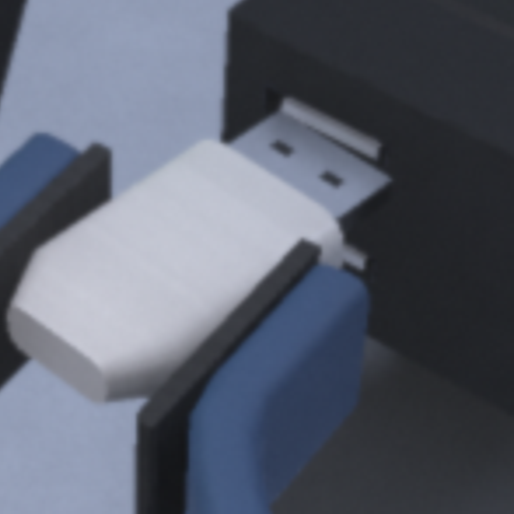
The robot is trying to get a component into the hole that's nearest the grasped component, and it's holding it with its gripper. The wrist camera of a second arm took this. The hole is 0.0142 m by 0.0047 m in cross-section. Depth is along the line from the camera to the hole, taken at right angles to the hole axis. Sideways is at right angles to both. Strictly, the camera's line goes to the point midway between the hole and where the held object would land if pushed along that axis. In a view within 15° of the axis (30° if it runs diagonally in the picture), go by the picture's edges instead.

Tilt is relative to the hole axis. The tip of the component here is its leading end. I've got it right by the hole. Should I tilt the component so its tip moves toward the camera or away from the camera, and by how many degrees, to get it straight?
Tip away from the camera, 3°
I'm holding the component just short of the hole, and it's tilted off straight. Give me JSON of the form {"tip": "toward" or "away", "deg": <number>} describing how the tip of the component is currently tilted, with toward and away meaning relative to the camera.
{"tip": "toward", "deg": 3}
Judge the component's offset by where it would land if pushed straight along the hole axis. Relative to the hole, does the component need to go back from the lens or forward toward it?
Back from the lens, 3.0 mm.
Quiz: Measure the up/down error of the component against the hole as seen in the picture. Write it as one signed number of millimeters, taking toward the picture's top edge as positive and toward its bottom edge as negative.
-2.6 mm
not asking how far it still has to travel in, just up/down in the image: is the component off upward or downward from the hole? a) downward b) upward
a
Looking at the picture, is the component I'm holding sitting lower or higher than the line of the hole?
lower
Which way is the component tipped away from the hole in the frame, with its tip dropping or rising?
dropping
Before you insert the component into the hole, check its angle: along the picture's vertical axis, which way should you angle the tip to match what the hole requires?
Up
